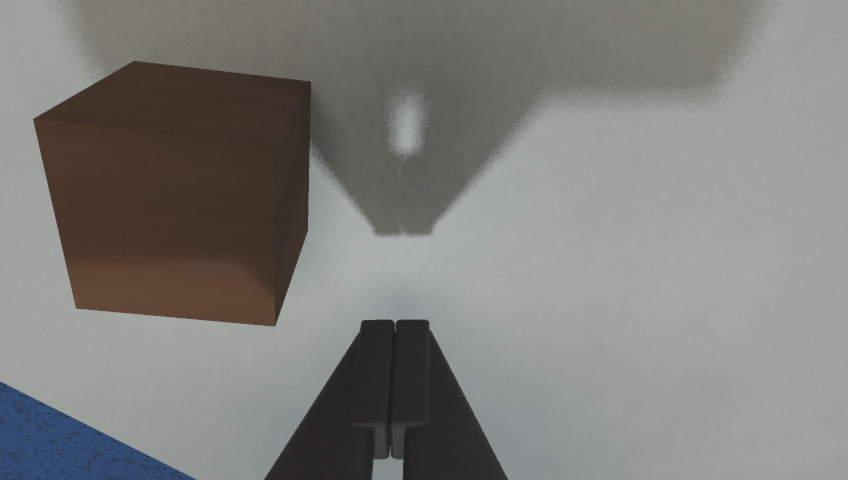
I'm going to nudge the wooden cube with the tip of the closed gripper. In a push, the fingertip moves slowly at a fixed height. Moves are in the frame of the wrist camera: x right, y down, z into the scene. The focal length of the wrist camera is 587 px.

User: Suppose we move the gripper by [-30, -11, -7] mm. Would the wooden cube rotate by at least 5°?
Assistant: Yes

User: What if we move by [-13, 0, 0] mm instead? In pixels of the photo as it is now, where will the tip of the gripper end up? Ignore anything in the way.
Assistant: [334, 335]

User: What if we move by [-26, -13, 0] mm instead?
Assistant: [274, 273]
